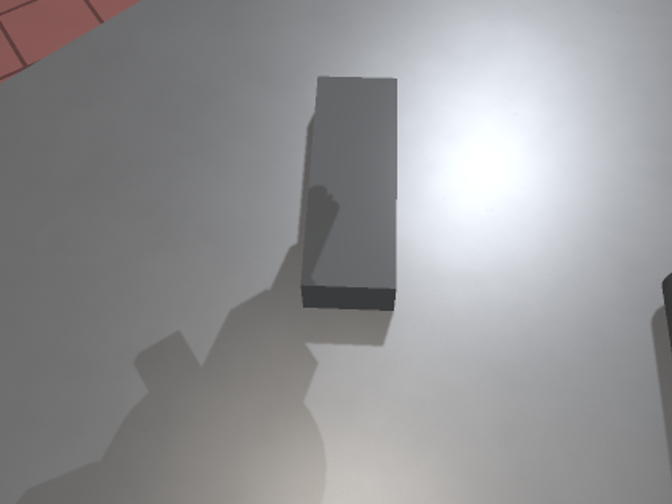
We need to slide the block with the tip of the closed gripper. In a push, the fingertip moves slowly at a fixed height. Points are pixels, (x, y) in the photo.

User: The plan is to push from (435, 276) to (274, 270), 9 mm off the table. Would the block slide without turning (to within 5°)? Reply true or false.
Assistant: false

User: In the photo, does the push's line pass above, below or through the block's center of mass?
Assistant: Below it

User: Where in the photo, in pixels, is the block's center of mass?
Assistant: (353, 185)

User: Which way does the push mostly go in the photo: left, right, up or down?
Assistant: left
